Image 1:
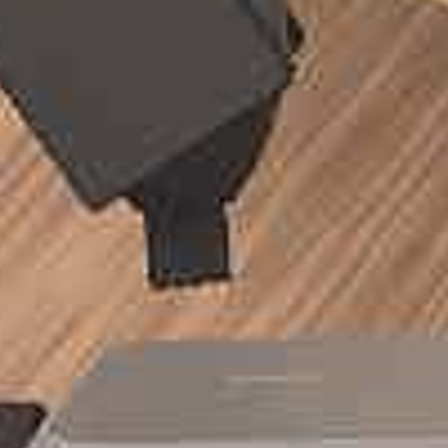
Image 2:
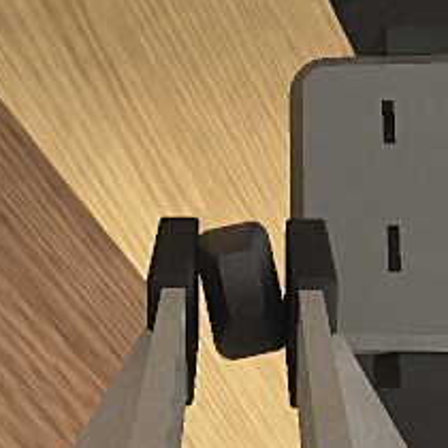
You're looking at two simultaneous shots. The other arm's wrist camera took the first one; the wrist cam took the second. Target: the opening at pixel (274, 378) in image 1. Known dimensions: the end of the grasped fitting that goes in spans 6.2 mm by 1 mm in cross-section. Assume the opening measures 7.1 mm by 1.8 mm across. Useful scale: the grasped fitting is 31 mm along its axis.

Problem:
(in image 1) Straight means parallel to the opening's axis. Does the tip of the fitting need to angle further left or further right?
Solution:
Further left

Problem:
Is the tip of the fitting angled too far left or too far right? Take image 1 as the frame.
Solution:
Too far right

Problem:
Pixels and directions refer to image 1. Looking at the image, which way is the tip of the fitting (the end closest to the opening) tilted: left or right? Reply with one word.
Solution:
right

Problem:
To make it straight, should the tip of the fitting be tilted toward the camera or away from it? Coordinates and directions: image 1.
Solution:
The tip should be tilted 5° toward the camera.

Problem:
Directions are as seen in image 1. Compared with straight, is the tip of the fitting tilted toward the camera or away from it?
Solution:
The tip is tilted 5° away from the camera.

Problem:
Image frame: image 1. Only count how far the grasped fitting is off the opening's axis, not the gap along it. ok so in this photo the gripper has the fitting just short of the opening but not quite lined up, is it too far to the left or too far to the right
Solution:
too far to the left

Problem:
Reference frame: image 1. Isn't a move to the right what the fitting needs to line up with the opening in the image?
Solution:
Yes

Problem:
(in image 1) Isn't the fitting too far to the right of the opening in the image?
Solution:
No

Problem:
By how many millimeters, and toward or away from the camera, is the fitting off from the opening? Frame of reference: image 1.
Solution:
23.3 mm away from the camera.

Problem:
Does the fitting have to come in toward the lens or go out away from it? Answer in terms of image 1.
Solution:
in

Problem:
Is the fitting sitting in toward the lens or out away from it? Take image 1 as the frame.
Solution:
out
